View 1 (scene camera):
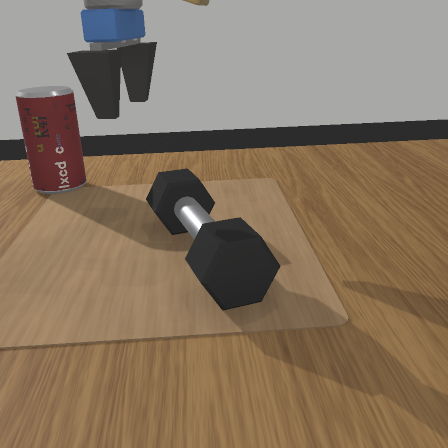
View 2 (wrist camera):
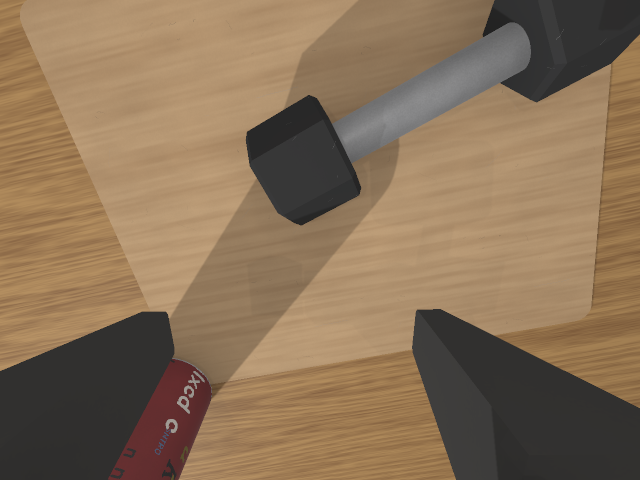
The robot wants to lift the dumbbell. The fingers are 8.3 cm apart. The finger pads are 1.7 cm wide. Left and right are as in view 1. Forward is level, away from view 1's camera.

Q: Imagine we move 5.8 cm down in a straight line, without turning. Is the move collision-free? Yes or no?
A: Yes
